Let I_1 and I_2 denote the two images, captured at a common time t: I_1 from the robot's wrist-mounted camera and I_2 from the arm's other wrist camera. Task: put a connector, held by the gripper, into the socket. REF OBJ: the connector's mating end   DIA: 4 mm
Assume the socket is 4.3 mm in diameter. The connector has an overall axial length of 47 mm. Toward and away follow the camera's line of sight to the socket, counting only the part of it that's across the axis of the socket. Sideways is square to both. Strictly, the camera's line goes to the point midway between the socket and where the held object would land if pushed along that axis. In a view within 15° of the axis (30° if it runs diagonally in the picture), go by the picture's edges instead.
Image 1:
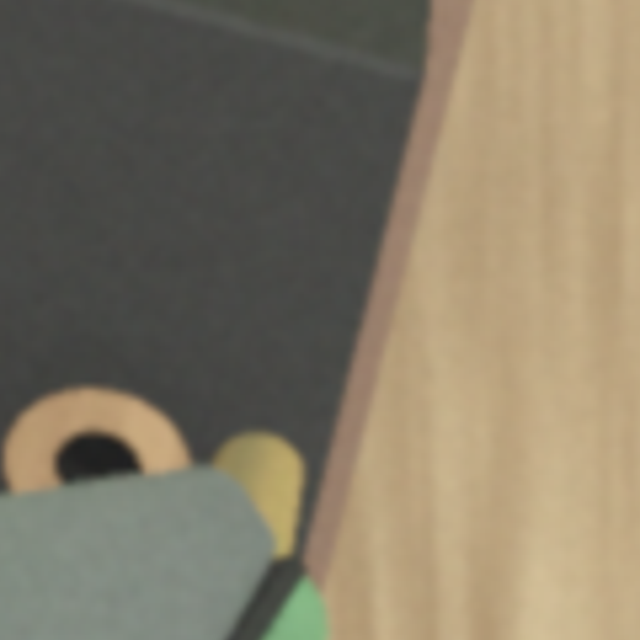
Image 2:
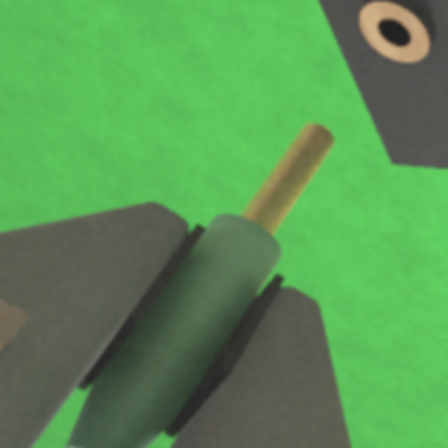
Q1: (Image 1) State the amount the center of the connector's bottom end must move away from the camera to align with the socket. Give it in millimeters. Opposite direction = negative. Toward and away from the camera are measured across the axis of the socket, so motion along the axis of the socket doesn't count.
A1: 7

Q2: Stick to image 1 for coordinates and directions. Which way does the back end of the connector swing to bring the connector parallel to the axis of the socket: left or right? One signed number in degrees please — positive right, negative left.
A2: 0.0

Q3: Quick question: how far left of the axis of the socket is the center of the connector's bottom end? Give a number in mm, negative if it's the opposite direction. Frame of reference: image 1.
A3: -7
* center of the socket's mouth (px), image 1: [98, 466]
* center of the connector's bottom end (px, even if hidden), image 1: [259, 466]
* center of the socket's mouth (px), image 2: [394, 32]
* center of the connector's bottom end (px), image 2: [321, 132]
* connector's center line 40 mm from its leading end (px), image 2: [134, 400]
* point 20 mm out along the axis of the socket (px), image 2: [318, 142]
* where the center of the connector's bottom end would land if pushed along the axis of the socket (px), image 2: [360, 75]
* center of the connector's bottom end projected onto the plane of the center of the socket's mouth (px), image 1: [273, 383]
